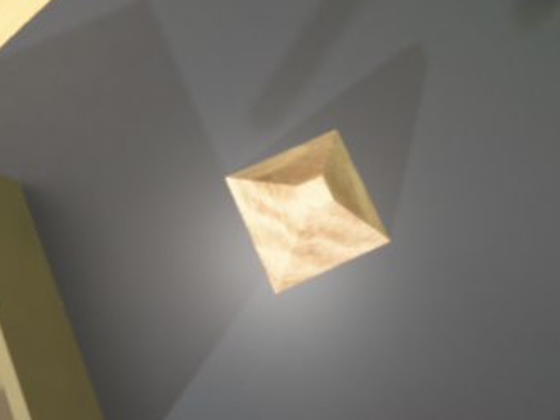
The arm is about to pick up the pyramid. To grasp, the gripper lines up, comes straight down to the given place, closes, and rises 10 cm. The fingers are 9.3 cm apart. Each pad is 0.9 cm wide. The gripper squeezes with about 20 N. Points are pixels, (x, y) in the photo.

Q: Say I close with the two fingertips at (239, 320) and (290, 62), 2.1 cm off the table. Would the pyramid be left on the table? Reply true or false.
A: true
